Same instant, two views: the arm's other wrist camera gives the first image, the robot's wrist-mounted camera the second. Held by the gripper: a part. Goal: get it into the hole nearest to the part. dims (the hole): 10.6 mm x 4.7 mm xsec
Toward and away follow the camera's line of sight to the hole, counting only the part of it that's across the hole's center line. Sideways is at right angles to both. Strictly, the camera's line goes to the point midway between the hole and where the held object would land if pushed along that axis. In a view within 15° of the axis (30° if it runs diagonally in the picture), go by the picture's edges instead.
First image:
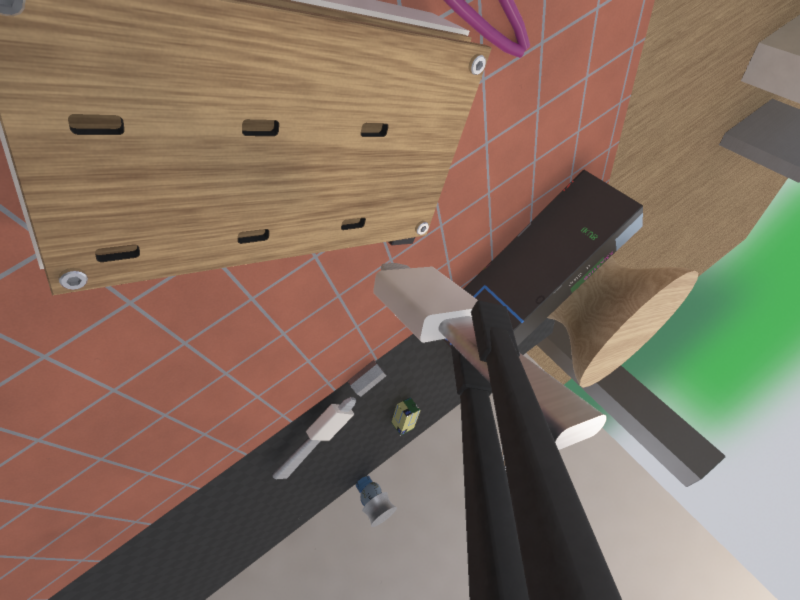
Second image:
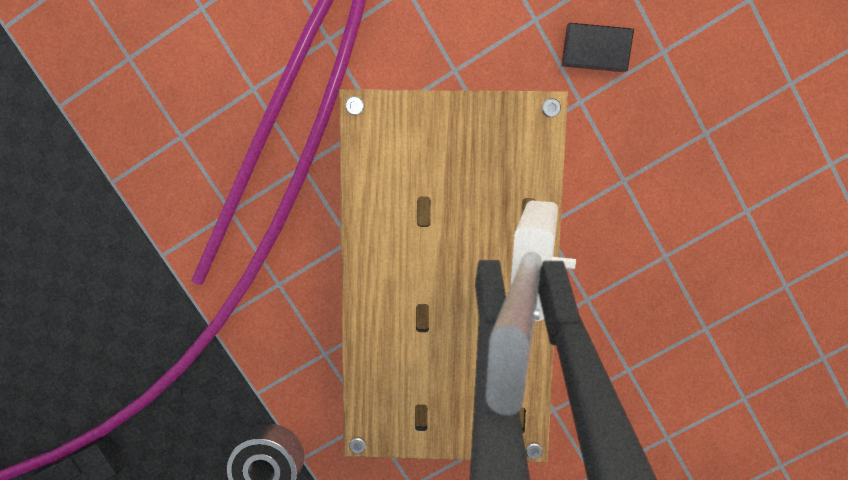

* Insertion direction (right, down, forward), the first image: [-0.56, -0.63, 0.54]
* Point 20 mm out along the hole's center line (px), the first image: (381, 254)
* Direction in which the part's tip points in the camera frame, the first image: [-0.50, -0.47, 0.73]
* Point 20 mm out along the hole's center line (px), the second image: (538, 221)
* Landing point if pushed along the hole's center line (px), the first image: (349, 224)
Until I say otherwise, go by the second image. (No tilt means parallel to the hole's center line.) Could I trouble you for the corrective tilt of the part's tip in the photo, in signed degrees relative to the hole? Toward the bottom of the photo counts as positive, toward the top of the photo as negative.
+7°
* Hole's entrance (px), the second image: (528, 213)
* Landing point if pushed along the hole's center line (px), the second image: (527, 218)
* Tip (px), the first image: (388, 266)
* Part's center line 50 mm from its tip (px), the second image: (525, 292)
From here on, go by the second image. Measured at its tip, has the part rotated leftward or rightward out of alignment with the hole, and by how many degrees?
Rightward, 13°
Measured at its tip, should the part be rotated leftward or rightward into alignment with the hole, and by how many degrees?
Leftward, 13°
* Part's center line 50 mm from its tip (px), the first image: (480, 345)
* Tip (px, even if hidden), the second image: (541, 230)
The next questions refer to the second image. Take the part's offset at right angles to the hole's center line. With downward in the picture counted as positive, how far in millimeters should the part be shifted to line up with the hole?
-1.8 mm
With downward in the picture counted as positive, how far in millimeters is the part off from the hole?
+1.8 mm
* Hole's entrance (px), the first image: (353, 223)
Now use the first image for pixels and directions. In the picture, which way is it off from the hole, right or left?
left
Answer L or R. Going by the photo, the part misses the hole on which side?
L
